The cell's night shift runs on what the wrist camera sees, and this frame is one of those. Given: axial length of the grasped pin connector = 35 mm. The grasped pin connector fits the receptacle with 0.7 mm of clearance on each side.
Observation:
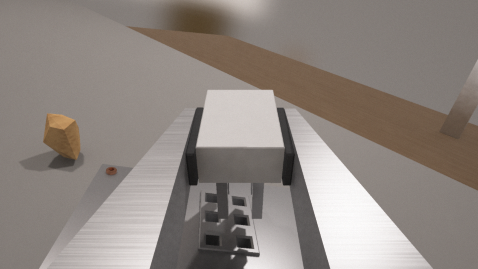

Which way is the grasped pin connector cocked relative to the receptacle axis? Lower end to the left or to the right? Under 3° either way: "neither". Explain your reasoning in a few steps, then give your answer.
Lower end at (240, 191)
30 mm back along its center line: (240, 127)
If it were straight, that would be at (258, 122)
The difference has a component of 16.0 px to the left
At about 2.89 px/mm, that's 16.0 / 2.89 = 5.5 mm
Its rear end leans asin(5.5 / 30) = 11° that way, so its lower end points to the right
Answer: Right
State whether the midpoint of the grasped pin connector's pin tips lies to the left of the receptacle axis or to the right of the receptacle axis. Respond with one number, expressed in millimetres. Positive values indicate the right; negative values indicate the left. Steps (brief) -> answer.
Lower end at (240, 191), receptacle at (227, 218)
Gap along the axis ≈ 12.4 mm
Pushed straight in, it lands at (233, 215)
Its miss has a component of 5.5 px to the right
Scale that way ≈ 2.46 px/mm
Offset = 5.5 / 2.46 = 2.2 mm
Answer: 2.2
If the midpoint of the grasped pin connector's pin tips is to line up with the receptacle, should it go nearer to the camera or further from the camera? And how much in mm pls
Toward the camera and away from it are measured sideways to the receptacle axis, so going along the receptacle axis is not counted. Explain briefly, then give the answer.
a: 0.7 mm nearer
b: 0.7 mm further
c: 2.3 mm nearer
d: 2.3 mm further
Lower end at (240, 191), receptacle at (227, 218)
Gap along the axis ≈ 12.4 mm
Pushed straight in, it lands at (233, 215)
Its miss has a component of 3.7 px further from the camera
Scale that way ≈ 1.61 px/mm
Offset = 3.7 / 1.61 = 2.3 mm
Answer: c
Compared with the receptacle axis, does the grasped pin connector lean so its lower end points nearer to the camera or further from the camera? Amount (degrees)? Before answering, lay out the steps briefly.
If it were straight, the grasped pin connector would be seen about 56° from end-on
It's seen about 45° from end-on
Its rear end leans 56 - 45 = 11° nearer to the camera, so its lower end points further from the camera
Answer: 11° further
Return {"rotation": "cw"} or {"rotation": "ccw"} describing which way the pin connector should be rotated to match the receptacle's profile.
{"rotation": "ccw"}
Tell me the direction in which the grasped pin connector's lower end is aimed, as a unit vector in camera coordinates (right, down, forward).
[0.00, 0.83, 0.56]
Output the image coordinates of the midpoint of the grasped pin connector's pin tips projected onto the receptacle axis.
(233, 193)
